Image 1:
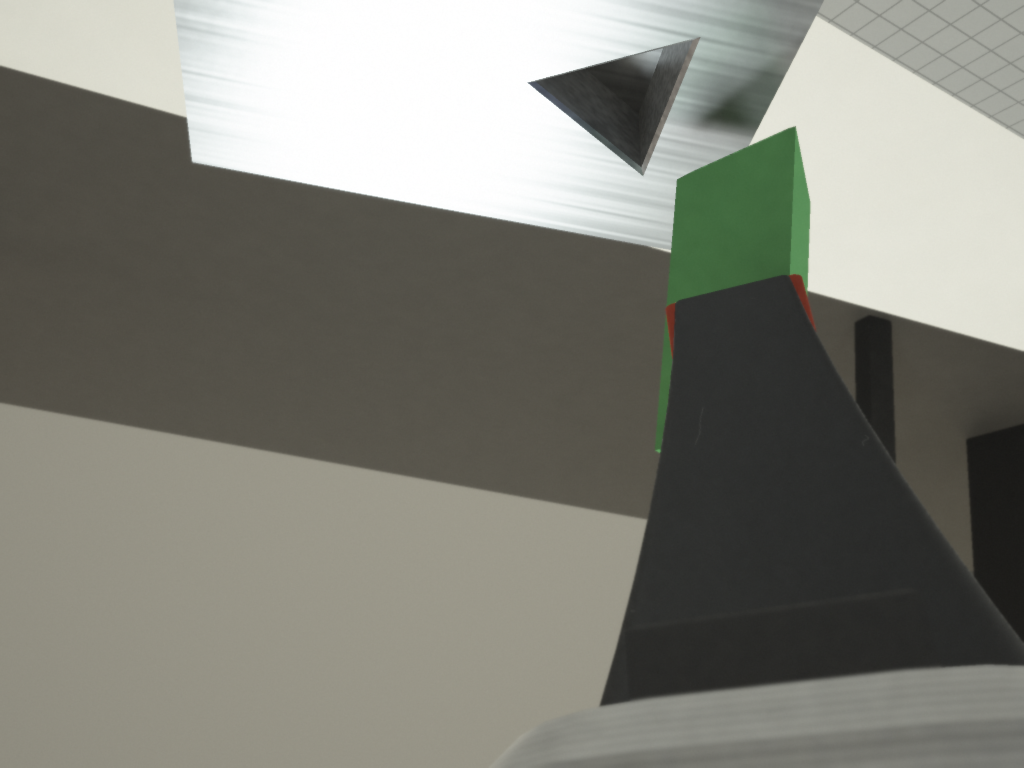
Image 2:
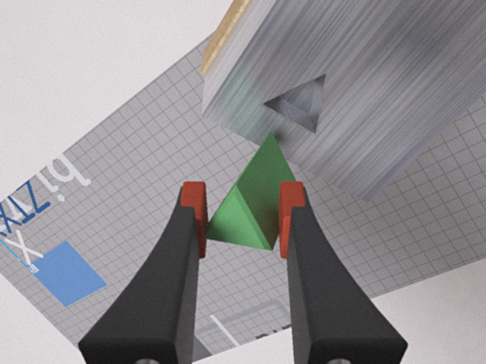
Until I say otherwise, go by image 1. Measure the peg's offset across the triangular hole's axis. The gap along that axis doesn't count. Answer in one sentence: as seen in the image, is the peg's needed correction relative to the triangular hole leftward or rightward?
Its needed correction is leftward.
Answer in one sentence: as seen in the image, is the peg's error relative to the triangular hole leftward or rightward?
Its error is rightward.
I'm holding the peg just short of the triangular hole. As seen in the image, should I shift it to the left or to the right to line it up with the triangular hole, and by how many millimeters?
To the left, 19.7 mm
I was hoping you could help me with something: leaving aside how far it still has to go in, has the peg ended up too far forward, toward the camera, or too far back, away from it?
back
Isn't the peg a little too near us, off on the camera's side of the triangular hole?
No
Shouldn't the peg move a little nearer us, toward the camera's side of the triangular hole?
Yes
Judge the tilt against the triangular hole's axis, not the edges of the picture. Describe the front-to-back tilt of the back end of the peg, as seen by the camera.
Leaning away from the camera
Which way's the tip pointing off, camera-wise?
Toward the camera.
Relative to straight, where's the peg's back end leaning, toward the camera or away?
It's leaning away from the camera.
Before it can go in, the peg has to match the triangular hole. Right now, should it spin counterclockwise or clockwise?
clockwise
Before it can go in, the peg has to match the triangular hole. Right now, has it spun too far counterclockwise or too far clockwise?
counterclockwise
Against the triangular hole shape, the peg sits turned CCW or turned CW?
CCW
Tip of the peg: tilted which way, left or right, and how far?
9° to the right
